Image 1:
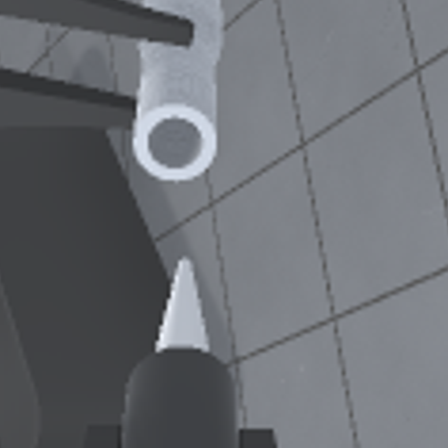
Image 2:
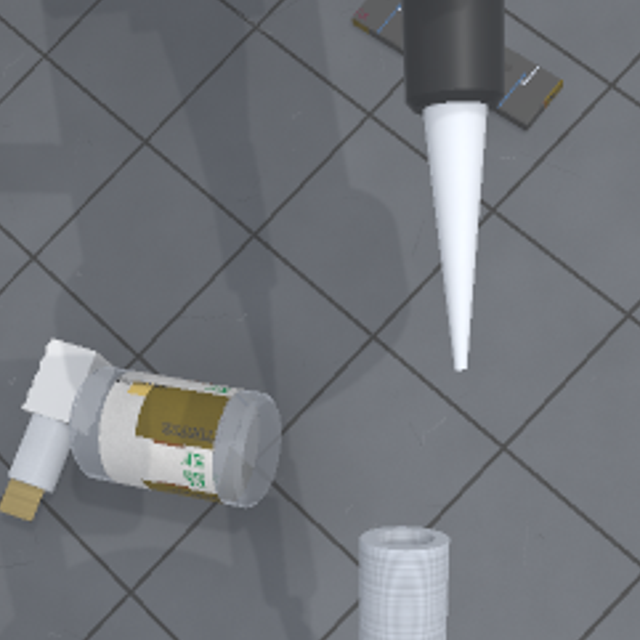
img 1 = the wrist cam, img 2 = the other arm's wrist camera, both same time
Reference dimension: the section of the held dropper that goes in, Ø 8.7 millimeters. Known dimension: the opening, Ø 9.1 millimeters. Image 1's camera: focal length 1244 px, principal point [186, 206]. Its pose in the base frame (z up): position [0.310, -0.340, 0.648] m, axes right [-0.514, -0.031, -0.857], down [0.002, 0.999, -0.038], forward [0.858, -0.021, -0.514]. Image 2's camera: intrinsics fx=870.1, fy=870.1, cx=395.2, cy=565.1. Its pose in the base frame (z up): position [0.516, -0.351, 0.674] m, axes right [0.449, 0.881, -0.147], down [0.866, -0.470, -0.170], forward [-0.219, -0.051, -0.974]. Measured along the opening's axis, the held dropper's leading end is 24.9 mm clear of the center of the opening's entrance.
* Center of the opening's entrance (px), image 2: [404, 537]
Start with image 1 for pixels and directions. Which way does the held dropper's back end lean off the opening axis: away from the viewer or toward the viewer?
Toward
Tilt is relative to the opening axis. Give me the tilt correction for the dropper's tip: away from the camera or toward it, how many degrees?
Toward the camera, 4°
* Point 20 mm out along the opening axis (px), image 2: [407, 404]
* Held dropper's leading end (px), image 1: [185, 263]
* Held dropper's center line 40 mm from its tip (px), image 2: [454, 61]
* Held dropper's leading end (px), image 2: [460, 369]
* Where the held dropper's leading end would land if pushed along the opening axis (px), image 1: [187, 188]
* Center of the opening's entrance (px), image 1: [175, 143]
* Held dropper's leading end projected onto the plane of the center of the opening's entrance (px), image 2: [454, 533]
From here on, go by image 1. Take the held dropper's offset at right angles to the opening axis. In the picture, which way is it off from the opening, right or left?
right
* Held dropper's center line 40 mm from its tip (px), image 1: [180, 415]
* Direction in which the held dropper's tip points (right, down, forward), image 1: [0.01, -0.40, 0.91]
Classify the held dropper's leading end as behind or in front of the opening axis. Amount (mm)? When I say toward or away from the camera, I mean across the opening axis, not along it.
Behind, 8 mm
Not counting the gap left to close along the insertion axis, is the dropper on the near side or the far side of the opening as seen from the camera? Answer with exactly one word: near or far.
far
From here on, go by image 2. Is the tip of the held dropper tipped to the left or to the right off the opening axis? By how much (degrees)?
Right, 4°
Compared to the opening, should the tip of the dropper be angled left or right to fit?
Left.
